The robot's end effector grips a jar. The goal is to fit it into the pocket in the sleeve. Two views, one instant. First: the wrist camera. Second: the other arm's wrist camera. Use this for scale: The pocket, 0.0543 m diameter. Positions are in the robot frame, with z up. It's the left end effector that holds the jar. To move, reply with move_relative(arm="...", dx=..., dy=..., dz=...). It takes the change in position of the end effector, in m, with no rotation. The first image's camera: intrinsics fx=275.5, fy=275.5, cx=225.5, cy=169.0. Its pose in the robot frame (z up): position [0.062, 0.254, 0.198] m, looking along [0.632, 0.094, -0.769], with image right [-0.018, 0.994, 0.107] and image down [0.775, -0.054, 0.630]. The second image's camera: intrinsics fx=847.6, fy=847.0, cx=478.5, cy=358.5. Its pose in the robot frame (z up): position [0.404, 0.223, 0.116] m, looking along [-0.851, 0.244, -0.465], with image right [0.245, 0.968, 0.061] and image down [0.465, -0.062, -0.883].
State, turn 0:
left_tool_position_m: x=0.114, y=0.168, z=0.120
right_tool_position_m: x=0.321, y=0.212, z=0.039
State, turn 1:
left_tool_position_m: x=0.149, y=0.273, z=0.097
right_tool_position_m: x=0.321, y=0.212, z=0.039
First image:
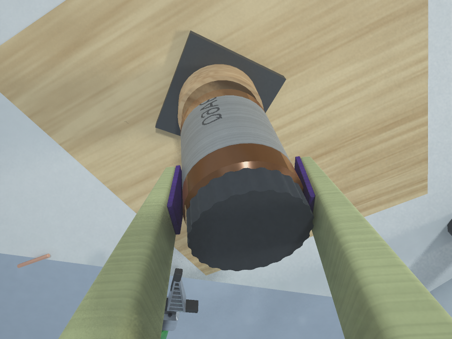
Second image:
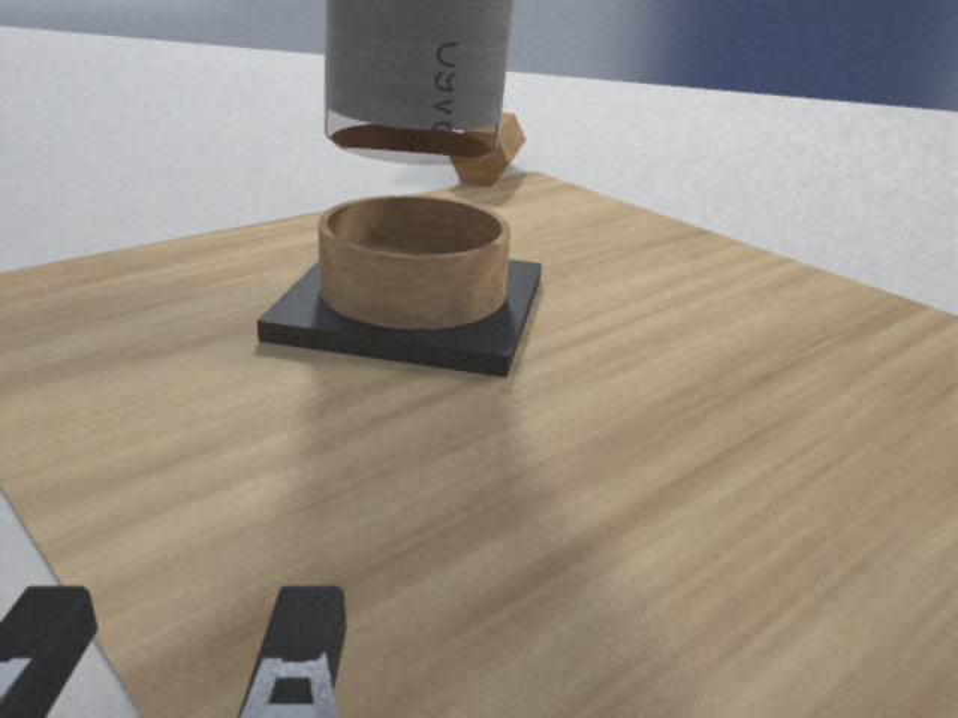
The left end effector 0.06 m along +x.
move_relative(arm="left", dx=0.060, dy=0.000, dz=0.000)
